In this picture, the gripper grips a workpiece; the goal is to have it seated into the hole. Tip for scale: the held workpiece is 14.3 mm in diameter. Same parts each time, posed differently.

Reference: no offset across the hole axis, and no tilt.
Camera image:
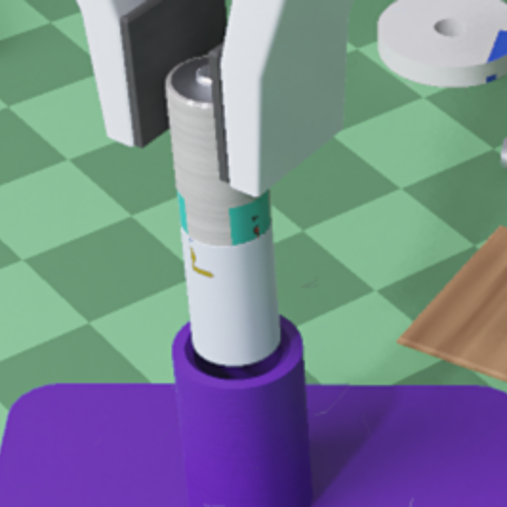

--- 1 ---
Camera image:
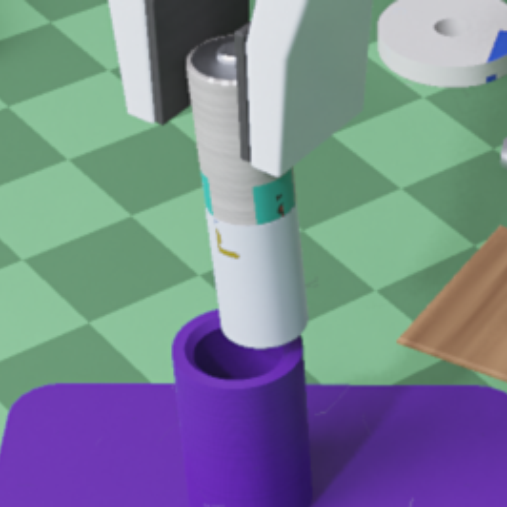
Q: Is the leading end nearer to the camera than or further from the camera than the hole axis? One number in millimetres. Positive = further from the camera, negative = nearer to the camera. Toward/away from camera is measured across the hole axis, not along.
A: 1
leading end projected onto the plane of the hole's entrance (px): (266, 339)
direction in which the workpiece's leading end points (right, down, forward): [-0.02, 0.74, 0.68]
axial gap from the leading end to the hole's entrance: 4 mm

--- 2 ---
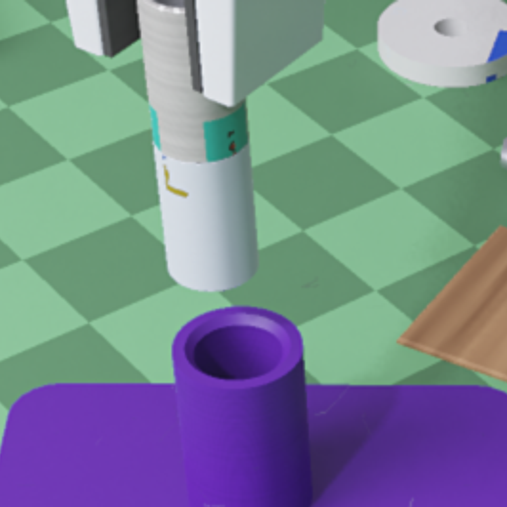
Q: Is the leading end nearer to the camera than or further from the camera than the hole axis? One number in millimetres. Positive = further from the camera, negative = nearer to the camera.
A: -3
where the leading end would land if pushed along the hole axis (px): (223, 360)
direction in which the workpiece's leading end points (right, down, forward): [-0.06, 0.72, 0.69]
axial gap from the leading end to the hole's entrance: 19 mm

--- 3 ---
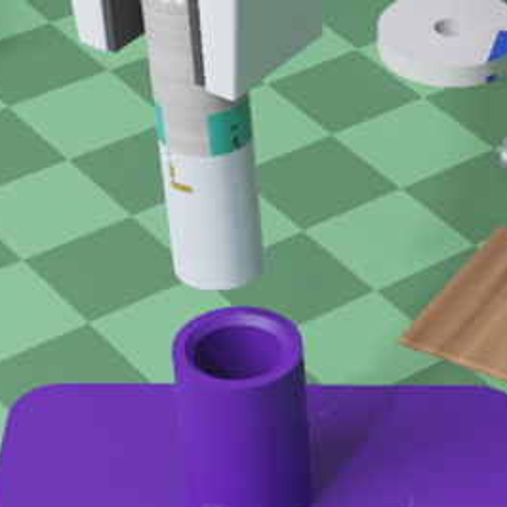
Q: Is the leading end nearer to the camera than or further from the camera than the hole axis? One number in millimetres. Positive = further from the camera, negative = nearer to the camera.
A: -1
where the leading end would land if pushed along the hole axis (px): (227, 349)
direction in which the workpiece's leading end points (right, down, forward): [-0.03, 0.77, 0.64]
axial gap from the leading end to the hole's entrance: 17 mm
